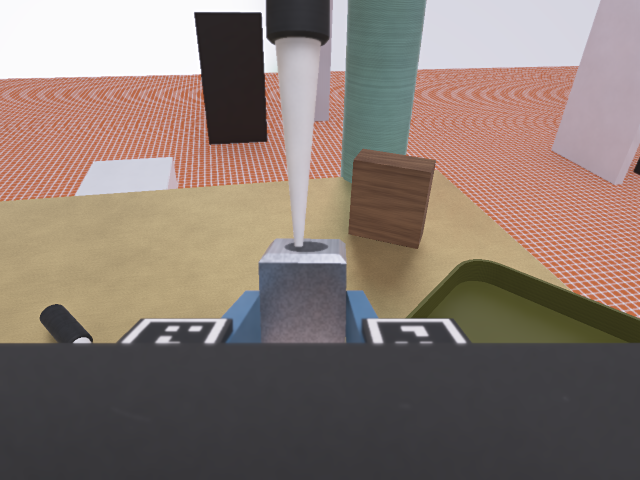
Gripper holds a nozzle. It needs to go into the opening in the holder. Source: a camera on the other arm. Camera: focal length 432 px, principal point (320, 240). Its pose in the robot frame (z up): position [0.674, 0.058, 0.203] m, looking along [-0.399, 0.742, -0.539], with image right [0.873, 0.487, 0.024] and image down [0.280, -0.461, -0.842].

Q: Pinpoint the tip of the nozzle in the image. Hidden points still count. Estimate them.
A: (298, 245)
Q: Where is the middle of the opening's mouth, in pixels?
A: (306, 246)
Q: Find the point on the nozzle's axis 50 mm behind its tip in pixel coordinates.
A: (298, 47)
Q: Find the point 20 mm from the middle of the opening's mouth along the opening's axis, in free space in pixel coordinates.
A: (305, 173)
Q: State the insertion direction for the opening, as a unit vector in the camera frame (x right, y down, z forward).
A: [0.00, 0.97, 0.23]
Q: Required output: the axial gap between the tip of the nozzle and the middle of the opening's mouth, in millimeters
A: 0.7 mm
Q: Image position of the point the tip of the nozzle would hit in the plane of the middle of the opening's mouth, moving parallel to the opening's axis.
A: (298, 248)
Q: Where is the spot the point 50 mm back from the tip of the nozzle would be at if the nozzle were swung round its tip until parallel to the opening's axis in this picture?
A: (296, 47)
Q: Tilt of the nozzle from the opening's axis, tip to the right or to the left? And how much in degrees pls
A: left, 0.5°
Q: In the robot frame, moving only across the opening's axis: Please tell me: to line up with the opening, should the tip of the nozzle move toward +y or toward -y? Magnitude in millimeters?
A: +y, 2.4 mm
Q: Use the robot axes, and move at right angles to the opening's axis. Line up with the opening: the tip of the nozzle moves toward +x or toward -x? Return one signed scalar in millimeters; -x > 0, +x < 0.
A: -0.9
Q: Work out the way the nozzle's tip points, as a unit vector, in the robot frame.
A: [0.18, -0.29, -0.94]
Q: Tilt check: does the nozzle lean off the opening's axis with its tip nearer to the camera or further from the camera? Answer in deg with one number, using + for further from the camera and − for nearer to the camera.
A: -0.3
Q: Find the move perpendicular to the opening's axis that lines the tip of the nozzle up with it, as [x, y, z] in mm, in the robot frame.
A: [0.9, 2.4, -0.5]
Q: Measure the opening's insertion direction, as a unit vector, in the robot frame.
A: [0.18, -0.28, -0.94]
